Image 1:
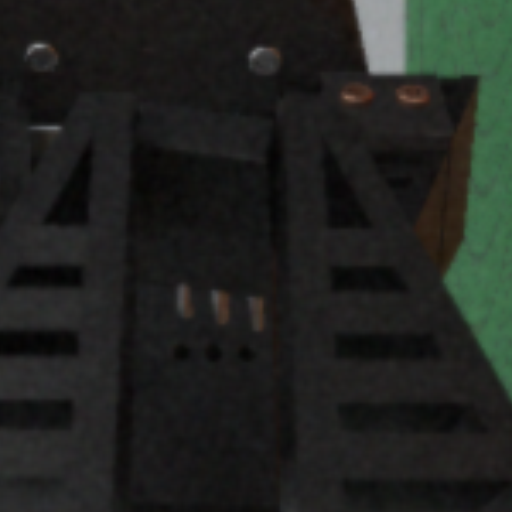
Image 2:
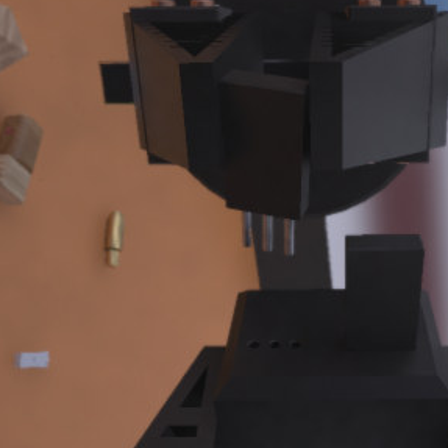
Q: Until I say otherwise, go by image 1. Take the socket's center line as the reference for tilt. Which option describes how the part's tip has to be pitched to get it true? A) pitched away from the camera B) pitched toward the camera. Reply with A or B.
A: A
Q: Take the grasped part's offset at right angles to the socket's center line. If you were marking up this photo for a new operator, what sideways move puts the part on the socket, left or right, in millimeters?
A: Left, 0.6 mm
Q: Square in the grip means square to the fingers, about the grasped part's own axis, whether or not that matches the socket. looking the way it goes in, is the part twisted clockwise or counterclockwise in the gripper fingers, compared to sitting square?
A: clockwise
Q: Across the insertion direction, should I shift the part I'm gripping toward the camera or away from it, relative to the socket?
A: I should shift it away from the camera.
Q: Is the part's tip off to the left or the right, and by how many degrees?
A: The right, 3.9°
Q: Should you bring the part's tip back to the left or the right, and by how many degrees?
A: The left, 3.9°
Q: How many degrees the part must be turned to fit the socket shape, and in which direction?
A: 13.2° counterclockwise
